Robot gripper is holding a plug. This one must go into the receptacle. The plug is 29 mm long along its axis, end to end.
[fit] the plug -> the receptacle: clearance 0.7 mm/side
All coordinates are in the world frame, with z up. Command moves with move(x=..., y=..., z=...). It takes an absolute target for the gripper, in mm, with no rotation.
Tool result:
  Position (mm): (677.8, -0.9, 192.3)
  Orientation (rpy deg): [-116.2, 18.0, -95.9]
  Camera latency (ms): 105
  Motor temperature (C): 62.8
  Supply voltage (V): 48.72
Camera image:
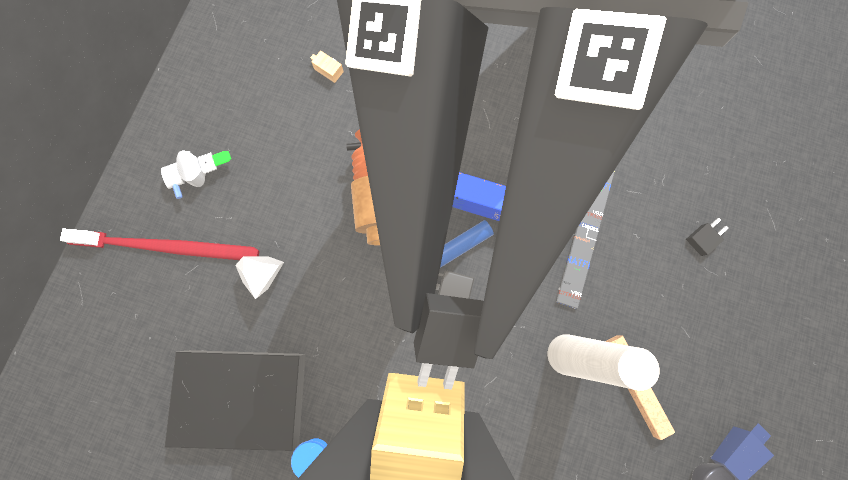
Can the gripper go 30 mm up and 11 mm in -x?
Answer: move(x=666.8, y=-0.9, z=222.3)
